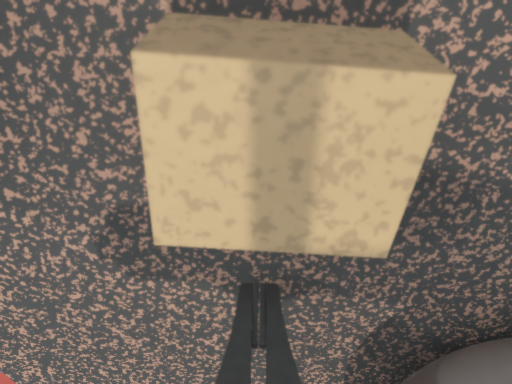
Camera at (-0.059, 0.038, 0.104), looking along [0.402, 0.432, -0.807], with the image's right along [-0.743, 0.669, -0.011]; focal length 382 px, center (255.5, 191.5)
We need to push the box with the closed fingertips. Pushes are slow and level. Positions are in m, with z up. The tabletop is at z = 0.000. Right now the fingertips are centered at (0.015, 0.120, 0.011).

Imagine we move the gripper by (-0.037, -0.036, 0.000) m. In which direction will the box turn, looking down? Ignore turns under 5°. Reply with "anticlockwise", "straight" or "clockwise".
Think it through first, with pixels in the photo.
The push goes from (259, 285) to (272, 167).
In the photo, it goes mostly up.
The center of mass is at (278, 137). Projected to the push's height, it's at (277, 127).
The push's line passes through the center of mass.
Pushing up, through the center of mass, slides it with almost no turn.
Answer: straight
